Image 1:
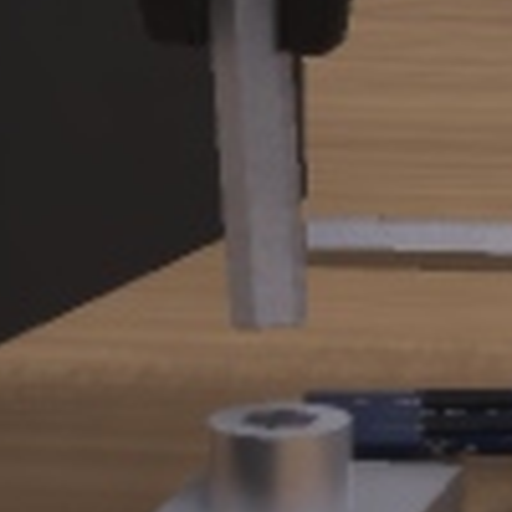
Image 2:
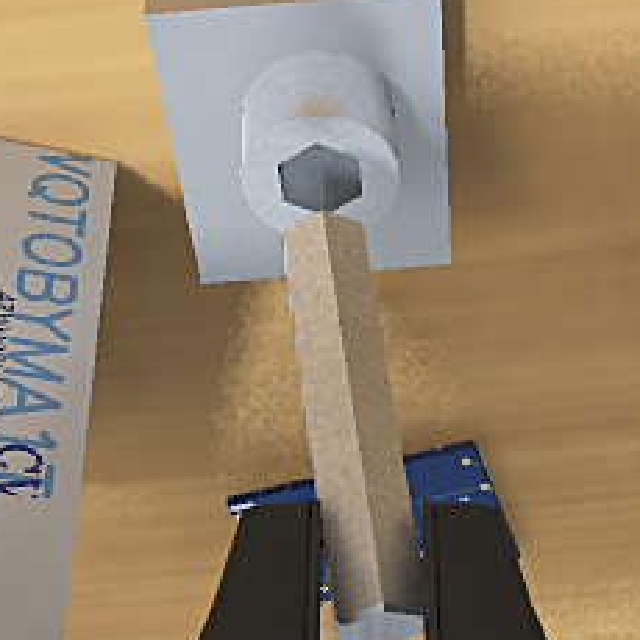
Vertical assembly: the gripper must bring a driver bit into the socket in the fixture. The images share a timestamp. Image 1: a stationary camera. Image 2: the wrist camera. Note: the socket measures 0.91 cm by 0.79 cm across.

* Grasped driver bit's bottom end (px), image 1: [270, 327]
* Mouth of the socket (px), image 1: [279, 419]
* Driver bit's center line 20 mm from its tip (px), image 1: [257, 142]
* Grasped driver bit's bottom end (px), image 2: [322, 236]
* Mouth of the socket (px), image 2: [320, 180]
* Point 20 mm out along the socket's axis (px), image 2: [324, 324]
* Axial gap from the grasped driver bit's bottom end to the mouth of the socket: 11 mm
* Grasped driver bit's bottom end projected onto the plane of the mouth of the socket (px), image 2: [319, 161]
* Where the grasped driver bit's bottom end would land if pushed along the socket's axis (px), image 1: [272, 424]
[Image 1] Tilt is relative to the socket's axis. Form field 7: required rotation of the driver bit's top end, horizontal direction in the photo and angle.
Right, 2°
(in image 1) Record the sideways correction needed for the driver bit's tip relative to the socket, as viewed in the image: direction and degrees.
Left, 2°
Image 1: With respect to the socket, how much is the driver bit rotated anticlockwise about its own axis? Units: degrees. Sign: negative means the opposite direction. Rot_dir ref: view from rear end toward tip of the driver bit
-4
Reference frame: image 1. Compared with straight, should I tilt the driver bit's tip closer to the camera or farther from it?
Farther from the camera.
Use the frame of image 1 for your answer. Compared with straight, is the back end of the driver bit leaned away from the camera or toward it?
Away from the camera
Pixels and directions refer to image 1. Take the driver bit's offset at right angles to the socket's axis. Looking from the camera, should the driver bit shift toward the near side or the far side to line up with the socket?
Far side
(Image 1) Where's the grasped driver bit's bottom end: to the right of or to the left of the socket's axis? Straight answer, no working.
Left
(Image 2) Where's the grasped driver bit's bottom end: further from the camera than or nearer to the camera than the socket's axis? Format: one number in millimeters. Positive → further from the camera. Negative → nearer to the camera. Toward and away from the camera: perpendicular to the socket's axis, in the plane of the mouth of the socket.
-2
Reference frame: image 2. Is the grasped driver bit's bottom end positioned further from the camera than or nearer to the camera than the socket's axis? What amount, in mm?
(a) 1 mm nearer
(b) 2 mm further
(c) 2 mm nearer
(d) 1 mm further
c
